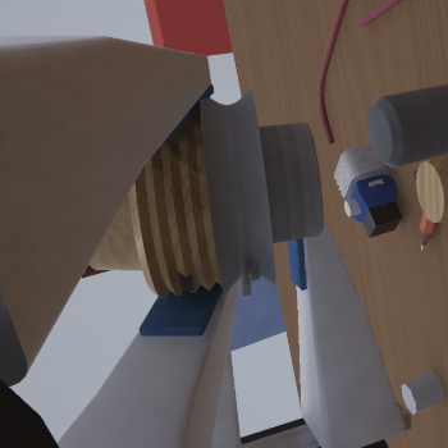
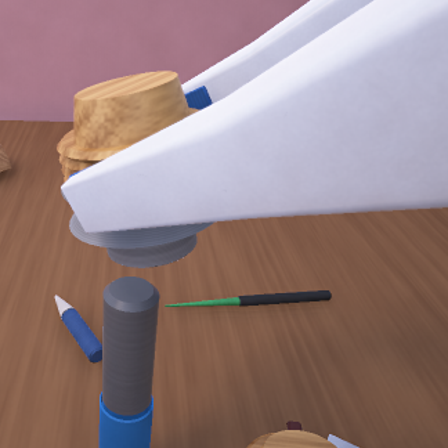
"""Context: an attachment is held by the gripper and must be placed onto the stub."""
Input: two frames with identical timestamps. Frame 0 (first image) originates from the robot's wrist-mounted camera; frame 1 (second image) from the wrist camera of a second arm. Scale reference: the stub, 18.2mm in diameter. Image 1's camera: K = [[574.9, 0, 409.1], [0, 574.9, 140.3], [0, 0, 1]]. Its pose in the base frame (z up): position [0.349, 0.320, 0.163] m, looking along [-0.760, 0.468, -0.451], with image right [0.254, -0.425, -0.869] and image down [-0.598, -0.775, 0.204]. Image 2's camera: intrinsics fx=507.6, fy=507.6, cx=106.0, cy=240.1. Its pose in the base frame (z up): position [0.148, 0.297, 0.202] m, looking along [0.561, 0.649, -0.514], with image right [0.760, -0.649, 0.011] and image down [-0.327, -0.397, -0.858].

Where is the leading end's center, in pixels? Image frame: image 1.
(313, 178)
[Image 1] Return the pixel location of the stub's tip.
(378, 134)
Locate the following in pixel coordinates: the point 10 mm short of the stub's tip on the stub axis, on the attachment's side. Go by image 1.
(341, 142)
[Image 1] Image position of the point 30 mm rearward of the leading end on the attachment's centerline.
(171, 197)
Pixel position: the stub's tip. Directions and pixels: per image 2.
(131, 289)
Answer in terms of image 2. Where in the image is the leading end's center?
(151, 245)
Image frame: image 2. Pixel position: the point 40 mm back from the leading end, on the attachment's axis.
(129, 107)
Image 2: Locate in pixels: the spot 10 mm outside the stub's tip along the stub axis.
(132, 263)
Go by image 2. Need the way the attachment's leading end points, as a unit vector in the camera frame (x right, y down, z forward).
[0.18, 0.88, 0.44]
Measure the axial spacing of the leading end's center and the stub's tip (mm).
20 mm
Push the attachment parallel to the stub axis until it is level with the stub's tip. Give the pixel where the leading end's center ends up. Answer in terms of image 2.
(148, 300)
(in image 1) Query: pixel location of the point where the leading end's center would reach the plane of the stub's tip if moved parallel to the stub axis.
(391, 159)
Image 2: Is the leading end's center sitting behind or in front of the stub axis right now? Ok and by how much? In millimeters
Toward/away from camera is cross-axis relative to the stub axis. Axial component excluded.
In front, 6 mm
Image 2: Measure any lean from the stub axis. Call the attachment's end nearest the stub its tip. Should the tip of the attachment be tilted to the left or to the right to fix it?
The tip should be tilted to the left.
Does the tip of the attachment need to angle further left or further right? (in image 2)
Further left
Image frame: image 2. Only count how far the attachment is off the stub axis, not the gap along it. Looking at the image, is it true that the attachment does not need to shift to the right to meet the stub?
Yes
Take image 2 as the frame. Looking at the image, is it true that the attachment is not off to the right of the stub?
No
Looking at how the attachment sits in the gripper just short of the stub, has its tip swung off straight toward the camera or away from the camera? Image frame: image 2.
Its tip has swung 4° toward the camera.
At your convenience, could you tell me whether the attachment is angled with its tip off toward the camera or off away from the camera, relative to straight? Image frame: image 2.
Toward
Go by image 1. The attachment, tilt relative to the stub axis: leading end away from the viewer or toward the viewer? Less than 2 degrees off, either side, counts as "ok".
Toward
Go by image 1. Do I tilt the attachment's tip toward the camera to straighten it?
No.
